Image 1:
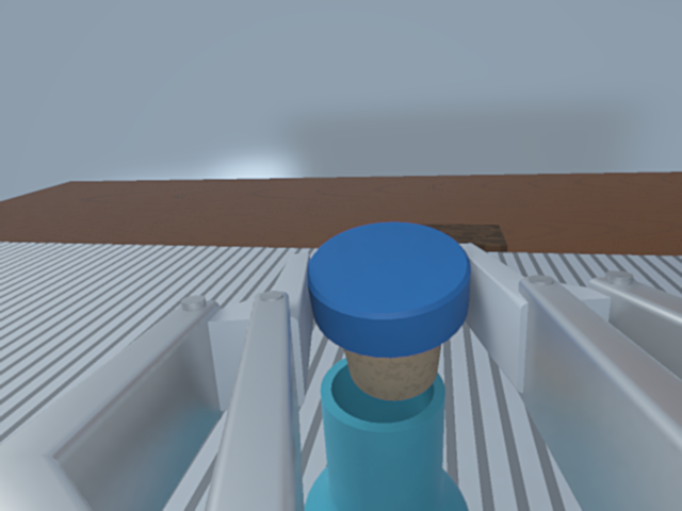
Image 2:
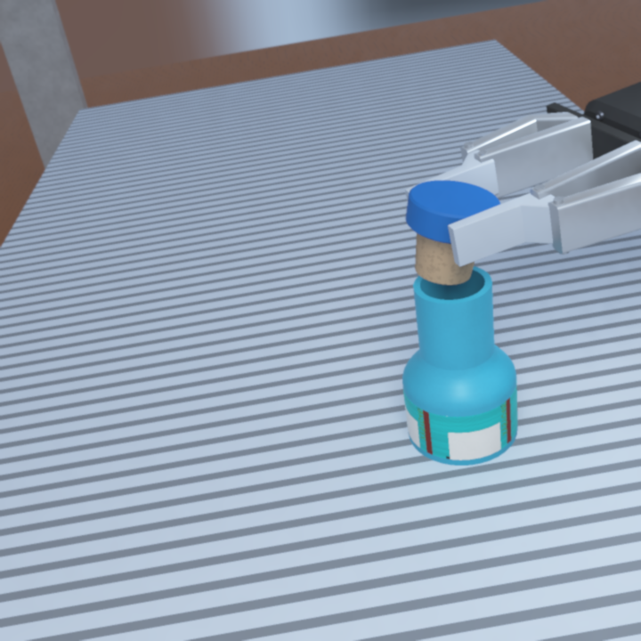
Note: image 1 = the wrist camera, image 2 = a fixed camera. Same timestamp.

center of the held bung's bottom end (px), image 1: [393, 363]
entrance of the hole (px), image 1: [381, 385]
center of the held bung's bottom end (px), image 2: [442, 270]
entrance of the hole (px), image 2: [452, 283]
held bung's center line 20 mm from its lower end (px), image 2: [448, 233]
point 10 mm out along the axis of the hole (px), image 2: [451, 264]
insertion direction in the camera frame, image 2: [0.14, 0.84, 0.53]
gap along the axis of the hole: 6 mm
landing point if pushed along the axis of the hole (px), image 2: [443, 281]
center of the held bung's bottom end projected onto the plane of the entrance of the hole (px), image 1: [393, 379]
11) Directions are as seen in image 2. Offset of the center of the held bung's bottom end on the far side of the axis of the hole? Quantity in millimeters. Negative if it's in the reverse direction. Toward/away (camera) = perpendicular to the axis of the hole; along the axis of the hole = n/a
+2
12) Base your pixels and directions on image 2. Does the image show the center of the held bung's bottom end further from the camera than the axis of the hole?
yes
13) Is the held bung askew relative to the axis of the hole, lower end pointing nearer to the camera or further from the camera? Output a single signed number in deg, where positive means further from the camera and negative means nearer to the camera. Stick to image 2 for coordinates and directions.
-1
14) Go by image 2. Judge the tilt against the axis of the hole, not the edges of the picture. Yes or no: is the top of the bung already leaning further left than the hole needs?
no
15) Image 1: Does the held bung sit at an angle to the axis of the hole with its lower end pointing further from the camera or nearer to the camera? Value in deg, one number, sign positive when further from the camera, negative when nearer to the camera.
+12
